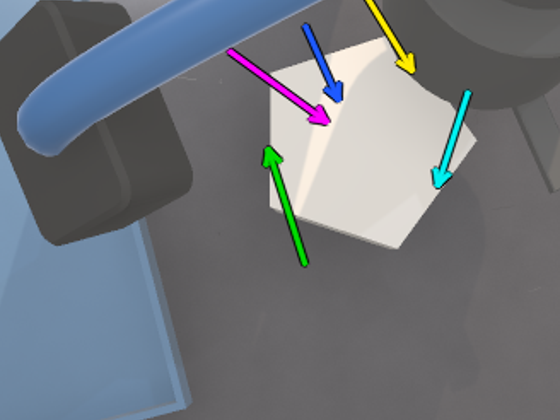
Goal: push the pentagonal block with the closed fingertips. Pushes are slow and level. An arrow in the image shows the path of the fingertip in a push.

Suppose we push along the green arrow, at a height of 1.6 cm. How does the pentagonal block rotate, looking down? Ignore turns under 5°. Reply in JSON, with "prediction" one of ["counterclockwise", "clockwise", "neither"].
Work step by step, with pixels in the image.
The push goes from [305, 263] to [268, 149].
In the image, it goes mostly up.
The center of mass is at [361, 146].
The push's line passes left of the center of mass.
Pushing up, left of the center of mass, turns it clockwise.
Answer: {"prediction": "clockwise"}
